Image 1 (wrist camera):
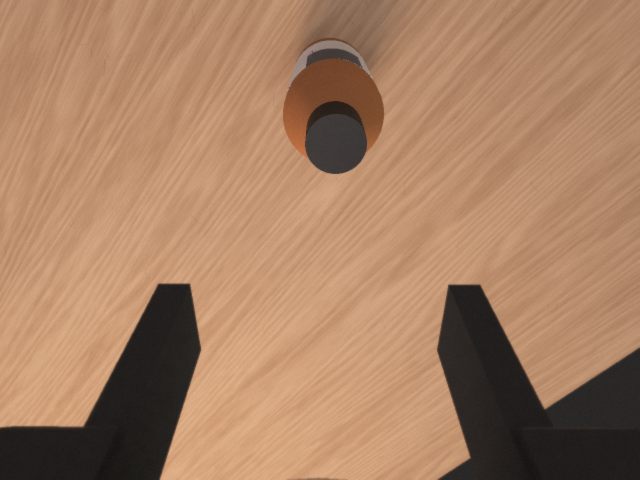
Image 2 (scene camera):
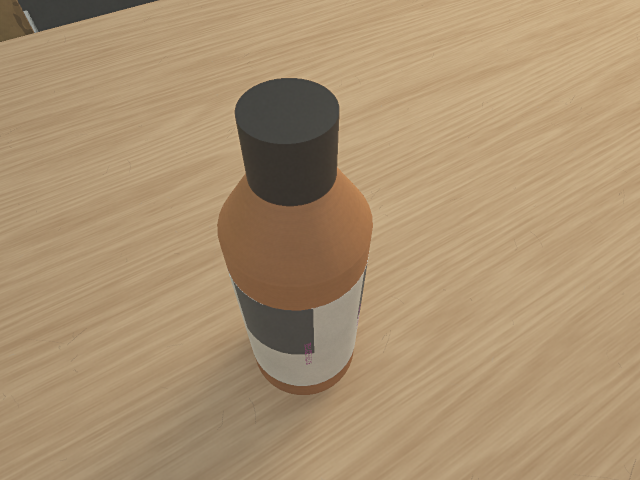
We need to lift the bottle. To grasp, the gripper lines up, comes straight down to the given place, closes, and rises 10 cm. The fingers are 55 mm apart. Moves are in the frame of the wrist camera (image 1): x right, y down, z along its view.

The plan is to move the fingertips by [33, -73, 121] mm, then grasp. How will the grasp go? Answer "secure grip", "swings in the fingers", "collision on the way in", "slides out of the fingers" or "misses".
collision on the way in

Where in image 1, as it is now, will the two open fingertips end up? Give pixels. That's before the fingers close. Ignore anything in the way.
[330, 125] and [442, 125]

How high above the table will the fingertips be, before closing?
136 mm

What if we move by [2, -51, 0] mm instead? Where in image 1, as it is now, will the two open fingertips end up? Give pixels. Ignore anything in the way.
[204, 91] and [449, 92]

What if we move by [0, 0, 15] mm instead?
[212, 306] and [426, 307]

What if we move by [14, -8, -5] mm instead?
[254, 285] and [511, 285]

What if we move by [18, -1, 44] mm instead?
[288, 291] and [461, 291]

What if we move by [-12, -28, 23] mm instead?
[177, 201] and [377, 202]

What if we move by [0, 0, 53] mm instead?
[238, 290] and [400, 291]

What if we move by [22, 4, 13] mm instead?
[295, 323] and [514, 323]

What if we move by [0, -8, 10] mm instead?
[207, 278] and [430, 279]
